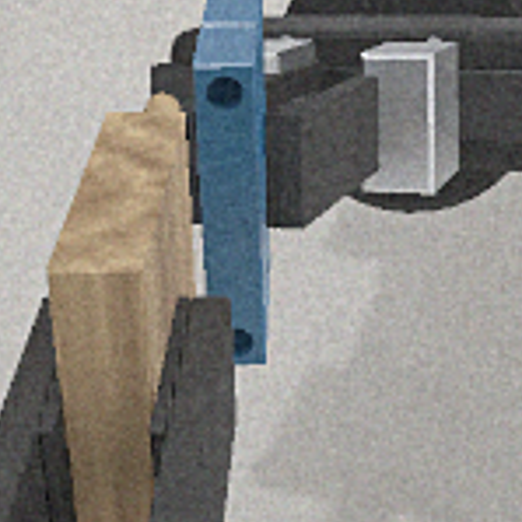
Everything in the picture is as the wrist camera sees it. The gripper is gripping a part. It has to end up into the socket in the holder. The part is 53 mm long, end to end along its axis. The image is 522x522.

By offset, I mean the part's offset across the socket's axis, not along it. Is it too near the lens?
No
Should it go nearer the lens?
Yes
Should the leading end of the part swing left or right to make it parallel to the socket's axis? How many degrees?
left, 1 degree
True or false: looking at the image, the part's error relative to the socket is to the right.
False
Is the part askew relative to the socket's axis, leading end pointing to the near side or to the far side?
near side
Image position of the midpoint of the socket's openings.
(230, 223)
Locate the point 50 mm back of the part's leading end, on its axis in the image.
(118, 460)
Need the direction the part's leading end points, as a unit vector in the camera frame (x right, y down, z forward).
[0.01, -0.40, 0.91]
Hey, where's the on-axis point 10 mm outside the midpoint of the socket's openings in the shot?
(227, 256)
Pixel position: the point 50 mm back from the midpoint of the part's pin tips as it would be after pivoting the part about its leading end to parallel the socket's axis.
(131, 451)
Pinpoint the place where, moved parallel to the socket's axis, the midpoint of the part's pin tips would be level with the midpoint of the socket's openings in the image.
(173, 231)
